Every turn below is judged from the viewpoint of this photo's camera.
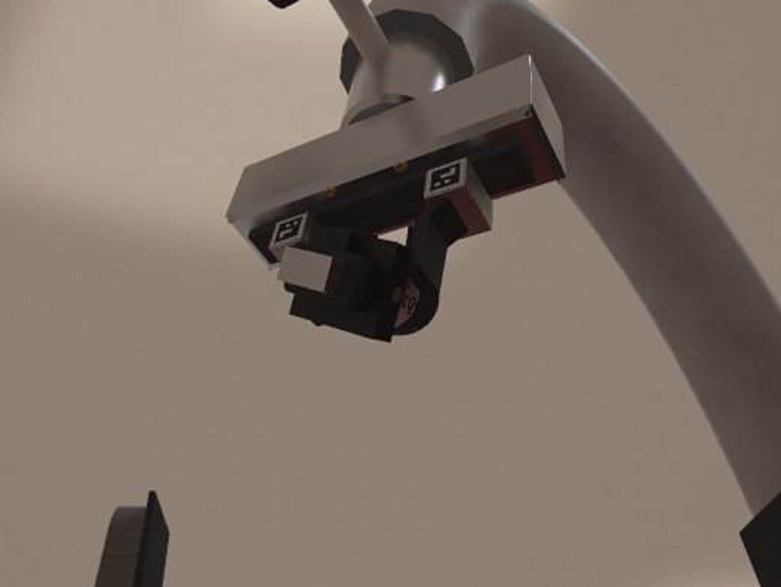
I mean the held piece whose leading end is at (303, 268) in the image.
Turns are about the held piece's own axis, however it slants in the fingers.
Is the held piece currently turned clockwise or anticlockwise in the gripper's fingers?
Clockwise
